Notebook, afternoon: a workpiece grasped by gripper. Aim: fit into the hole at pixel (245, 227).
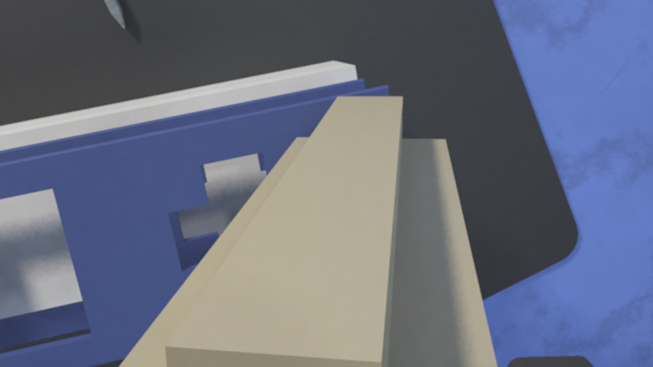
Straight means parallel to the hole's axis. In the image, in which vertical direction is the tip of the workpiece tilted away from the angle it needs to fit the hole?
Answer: Up
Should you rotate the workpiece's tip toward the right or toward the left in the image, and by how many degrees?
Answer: Toward the left, 18°
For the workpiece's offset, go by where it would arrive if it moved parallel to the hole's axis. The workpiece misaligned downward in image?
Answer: No
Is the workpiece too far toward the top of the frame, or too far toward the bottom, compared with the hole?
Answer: Too far toward the top
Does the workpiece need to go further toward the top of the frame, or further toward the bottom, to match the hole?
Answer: Further toward the bottom
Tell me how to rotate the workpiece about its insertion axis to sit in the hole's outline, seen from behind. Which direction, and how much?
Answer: Counterclockwise, 9 degrees
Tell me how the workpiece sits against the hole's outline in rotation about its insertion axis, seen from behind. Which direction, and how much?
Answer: Clockwise, 9 degrees
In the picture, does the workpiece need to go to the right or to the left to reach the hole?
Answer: It needs to go to the left.
